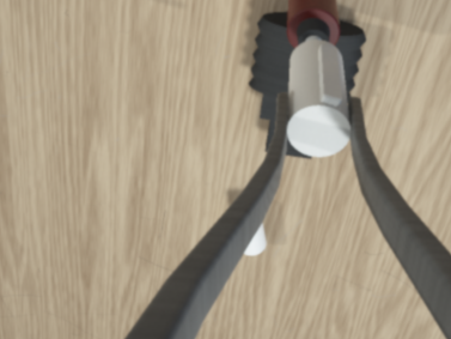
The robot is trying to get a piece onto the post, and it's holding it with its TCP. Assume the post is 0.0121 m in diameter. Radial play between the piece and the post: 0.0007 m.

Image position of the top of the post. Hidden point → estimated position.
(313, 51)
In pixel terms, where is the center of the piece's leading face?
(316, 62)
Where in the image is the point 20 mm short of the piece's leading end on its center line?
(317, 99)
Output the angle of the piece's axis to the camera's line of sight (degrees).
31
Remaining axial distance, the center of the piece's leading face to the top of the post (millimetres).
15.7 mm
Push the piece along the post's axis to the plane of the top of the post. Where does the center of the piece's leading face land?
(315, 38)
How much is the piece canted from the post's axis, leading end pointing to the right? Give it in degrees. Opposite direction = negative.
0
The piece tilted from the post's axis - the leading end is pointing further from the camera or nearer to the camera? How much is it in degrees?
0°
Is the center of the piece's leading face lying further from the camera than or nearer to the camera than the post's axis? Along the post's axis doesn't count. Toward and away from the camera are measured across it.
Nearer
